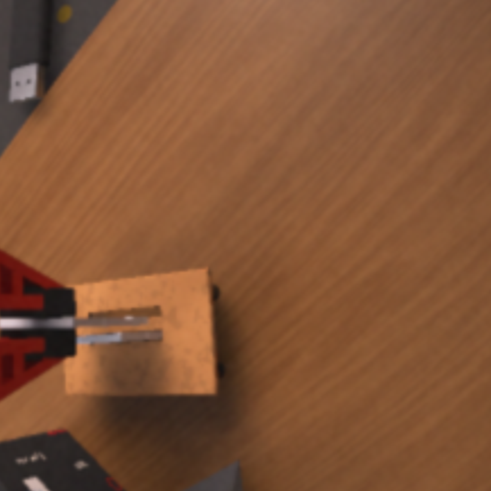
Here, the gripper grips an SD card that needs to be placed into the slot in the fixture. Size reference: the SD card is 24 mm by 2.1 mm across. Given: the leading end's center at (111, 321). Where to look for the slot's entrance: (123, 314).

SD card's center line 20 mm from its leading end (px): (65, 322)
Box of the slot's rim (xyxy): [87, 305, 161, 322]
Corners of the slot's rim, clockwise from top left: (87, 312), (160, 305), (161, 316), (88, 322)
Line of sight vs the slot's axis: 34.3 degrees
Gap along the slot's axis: 4.0 mm
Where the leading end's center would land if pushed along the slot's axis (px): (119, 321)

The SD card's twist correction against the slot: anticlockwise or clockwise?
The twist correction is anticlockwise.

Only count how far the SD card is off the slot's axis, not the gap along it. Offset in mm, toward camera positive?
-1.3 mm

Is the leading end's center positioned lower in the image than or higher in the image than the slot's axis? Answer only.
Lower
